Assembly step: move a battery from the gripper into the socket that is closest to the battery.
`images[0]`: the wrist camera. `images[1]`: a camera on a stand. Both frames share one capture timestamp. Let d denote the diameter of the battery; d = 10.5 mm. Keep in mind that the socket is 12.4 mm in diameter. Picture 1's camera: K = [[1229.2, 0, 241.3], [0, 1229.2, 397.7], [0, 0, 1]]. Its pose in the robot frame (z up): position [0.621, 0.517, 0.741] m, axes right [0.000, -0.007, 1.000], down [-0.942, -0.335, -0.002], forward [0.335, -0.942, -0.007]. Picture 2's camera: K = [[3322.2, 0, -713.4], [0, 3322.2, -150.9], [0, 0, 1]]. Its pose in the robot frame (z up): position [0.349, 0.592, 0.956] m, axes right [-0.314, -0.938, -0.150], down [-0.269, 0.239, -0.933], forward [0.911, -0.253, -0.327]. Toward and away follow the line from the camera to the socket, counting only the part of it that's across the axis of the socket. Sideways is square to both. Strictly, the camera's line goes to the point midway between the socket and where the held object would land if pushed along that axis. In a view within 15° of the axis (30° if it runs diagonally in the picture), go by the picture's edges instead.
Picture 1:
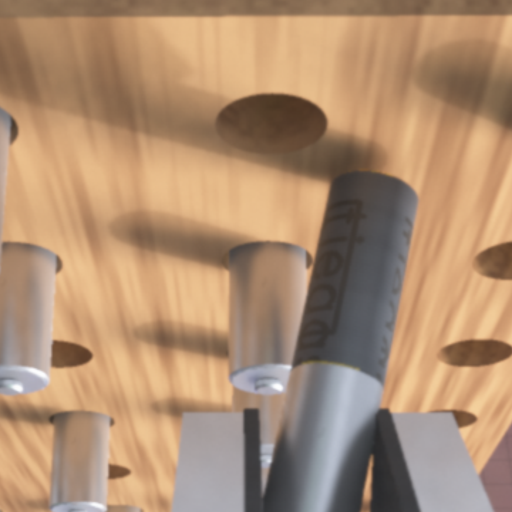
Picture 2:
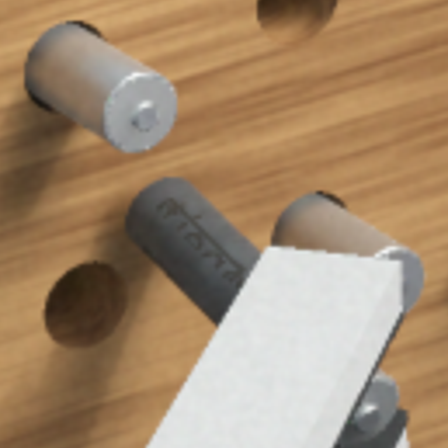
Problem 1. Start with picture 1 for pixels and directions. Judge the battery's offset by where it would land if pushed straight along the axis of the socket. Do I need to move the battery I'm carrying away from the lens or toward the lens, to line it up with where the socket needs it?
I need to move it toward the lens.
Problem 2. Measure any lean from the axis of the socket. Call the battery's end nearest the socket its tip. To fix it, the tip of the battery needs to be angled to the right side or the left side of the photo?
It needs to be angled to the left side.
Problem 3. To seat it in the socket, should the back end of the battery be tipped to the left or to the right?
right
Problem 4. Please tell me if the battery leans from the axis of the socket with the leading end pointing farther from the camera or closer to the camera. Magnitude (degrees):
Farther, 1 deg
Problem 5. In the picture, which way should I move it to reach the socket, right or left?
left
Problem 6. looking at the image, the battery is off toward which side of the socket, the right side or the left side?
the right side
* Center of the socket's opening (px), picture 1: [271, 124]
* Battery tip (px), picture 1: [374, 192]
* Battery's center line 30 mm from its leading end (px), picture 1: [326, 430]
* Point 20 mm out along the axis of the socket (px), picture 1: [272, 291]
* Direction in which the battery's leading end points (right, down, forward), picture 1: [0.21, -0.92, 0.33]
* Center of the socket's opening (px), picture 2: [85, 305]
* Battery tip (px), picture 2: [158, 209]
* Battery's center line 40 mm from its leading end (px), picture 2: [342, 393]
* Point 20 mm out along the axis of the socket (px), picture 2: [171, 368]
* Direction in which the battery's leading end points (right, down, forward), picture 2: [-0.33, -0.46, 0.82]
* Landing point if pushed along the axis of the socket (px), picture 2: [146, 201]
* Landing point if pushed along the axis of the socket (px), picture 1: [373, 170]
